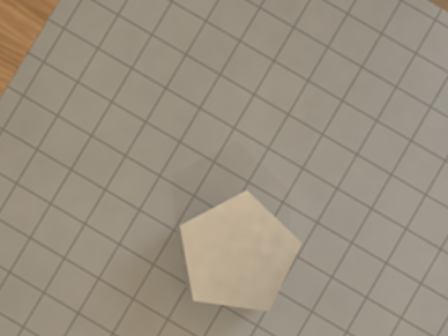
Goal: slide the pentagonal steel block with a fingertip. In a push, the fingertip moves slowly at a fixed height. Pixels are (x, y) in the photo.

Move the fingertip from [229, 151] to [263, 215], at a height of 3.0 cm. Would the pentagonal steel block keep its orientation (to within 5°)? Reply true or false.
false
